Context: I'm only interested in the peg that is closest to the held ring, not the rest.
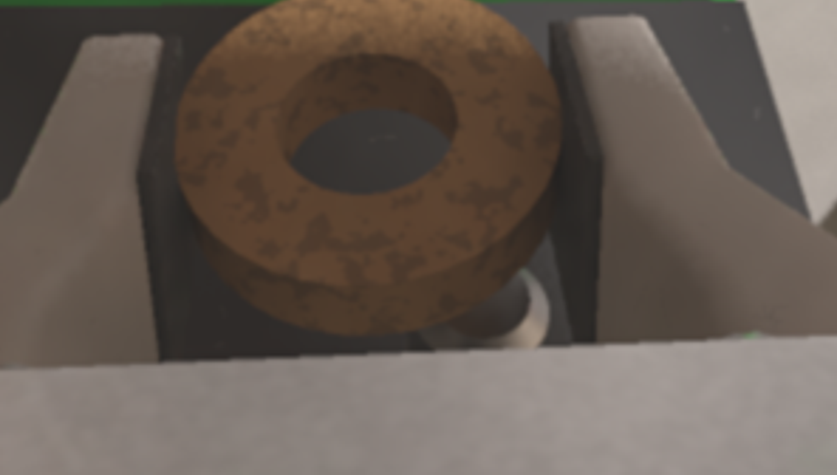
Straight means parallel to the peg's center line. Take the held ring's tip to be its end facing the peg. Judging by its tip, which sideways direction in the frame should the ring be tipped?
Left
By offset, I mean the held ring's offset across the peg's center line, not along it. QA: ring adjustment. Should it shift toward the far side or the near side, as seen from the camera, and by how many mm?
Near side, 3 mm
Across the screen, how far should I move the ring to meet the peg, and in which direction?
10 mm to the right
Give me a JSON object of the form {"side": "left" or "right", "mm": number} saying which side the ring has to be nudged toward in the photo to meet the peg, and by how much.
{"side": "right", "mm": 10}
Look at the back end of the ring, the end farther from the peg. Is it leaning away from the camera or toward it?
Toward it
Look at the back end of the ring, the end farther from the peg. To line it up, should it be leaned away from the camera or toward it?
Away
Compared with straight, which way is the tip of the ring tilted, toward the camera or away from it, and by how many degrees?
Away from the camera, 2.2°
